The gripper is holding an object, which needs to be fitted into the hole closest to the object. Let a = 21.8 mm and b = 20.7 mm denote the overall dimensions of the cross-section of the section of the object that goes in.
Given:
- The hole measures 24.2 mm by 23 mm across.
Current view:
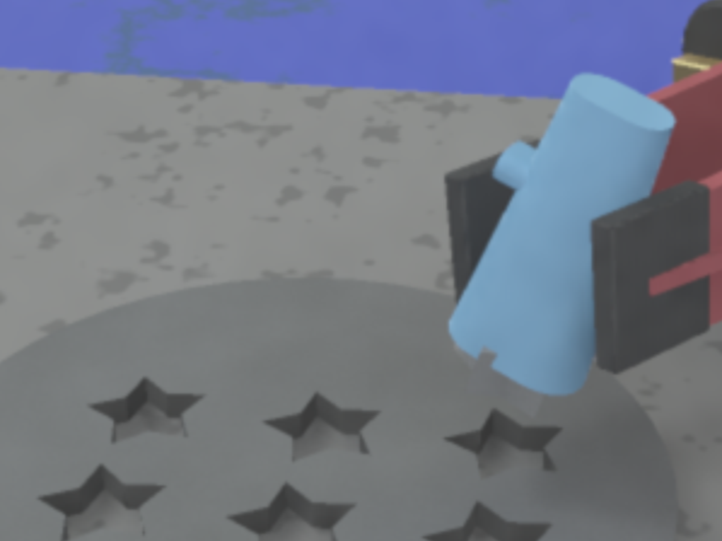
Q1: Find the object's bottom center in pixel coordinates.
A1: [505, 379]
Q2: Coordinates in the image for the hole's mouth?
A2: [507, 444]
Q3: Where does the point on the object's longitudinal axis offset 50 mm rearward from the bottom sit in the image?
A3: [605, 143]
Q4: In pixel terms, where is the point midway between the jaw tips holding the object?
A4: [526, 271]
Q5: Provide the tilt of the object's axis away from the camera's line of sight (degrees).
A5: 56°
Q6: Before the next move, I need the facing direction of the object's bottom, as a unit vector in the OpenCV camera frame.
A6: [-0.26, 0.72, 0.64]
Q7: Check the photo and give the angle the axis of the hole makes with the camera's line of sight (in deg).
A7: 54°
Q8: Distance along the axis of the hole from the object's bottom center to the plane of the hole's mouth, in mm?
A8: 16 mm
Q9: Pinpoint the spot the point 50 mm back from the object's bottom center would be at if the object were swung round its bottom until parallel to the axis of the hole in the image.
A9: [521, 124]
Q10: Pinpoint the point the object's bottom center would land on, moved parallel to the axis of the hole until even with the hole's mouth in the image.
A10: [500, 449]
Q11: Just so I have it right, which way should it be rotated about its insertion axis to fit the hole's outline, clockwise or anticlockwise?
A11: Anticlockwise
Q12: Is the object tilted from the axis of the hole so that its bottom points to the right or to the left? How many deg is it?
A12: Left, 16°
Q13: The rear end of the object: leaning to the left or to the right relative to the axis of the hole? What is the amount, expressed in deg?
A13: Right, 16°
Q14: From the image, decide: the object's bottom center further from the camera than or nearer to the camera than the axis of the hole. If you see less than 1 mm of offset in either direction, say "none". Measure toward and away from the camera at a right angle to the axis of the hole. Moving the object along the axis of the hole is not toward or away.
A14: Nearer
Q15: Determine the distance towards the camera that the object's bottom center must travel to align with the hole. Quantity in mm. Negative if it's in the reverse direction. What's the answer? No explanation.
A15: -2
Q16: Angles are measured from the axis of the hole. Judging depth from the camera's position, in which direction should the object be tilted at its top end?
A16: Away from the camera's position
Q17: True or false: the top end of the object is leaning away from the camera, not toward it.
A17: False
